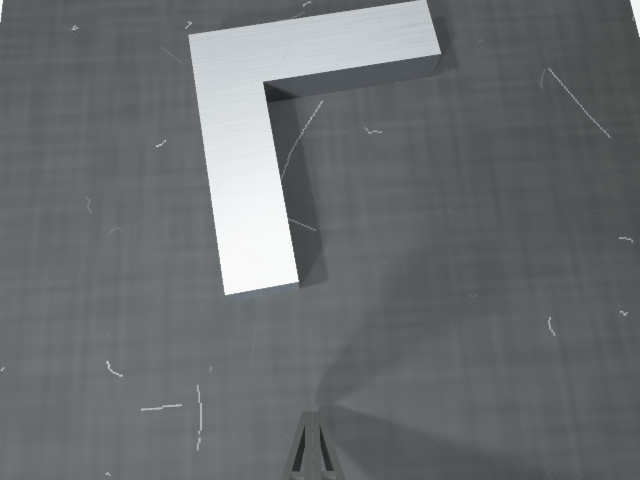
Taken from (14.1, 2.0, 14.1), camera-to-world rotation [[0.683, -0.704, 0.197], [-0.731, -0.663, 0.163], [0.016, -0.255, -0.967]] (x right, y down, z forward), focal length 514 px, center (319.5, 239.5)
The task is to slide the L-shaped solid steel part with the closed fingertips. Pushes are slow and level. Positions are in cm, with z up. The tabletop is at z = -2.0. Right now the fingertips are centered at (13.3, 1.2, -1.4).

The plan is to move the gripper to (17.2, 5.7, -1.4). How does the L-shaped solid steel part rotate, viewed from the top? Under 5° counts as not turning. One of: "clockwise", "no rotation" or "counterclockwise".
no rotation

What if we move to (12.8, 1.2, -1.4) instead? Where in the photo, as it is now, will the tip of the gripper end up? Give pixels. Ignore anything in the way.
(300, 432)

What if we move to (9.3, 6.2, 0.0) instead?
(67, 404)

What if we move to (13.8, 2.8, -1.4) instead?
(284, 365)

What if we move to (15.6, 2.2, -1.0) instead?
(342, 334)
